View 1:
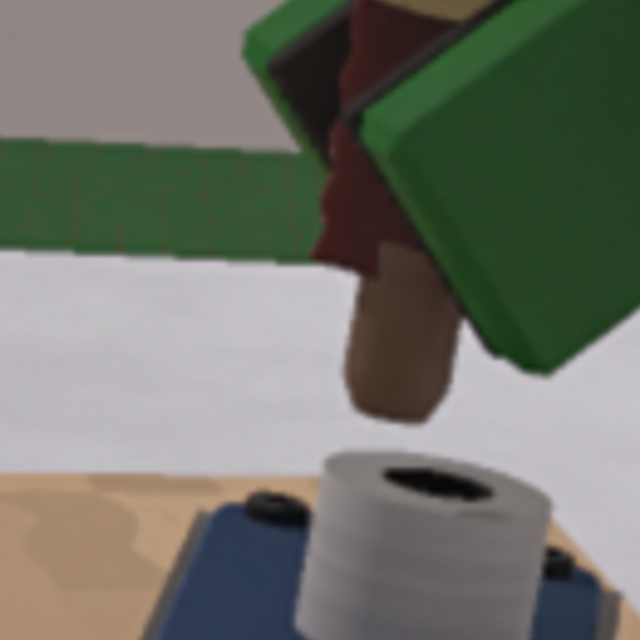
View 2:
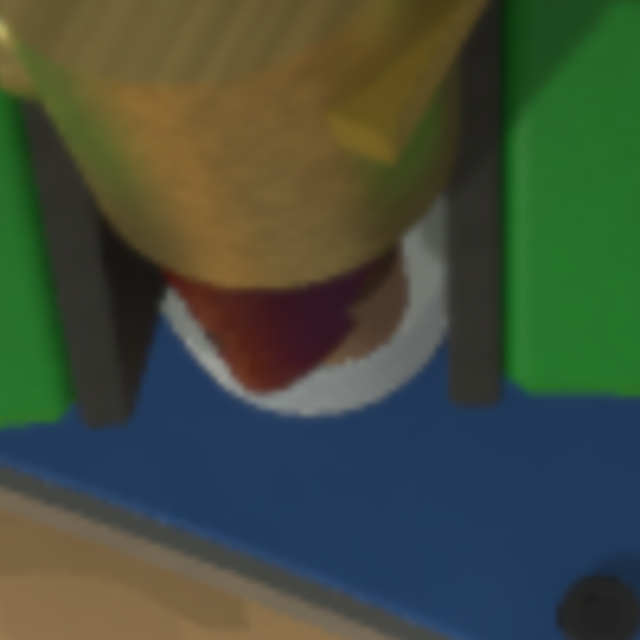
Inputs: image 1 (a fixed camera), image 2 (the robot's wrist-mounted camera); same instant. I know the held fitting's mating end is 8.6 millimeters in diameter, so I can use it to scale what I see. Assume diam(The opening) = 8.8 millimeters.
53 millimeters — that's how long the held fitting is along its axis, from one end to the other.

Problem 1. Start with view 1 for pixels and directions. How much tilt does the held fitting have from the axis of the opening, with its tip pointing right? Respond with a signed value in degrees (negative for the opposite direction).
0
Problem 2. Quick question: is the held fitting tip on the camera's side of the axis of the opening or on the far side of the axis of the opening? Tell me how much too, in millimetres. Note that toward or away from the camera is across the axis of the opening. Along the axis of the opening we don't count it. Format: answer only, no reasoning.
camera's side, 5.1 mm
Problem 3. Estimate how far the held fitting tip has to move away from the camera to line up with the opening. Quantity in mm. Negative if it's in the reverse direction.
5.1
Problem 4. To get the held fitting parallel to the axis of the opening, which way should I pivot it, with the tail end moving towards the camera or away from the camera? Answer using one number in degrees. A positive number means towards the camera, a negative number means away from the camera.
0
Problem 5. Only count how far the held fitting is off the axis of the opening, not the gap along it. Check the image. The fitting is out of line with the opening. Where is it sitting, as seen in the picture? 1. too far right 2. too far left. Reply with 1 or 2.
2
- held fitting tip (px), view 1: (390, 414)
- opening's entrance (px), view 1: (438, 483)
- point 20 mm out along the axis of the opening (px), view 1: (483, 237)
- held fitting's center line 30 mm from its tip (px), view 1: (458, 34)
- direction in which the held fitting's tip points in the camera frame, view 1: [-0.18, 0.93, 0.33]
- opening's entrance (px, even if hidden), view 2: (297, 237)
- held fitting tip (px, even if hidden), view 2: (336, 306)
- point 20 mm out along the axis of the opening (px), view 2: (256, 132)
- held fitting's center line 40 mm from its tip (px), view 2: (248, 52)
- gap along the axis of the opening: 6.0 mm
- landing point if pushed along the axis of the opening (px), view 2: (344, 329)
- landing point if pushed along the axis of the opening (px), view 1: (376, 488)
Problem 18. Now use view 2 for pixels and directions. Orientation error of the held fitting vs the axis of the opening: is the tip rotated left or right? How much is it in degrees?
0 degrees
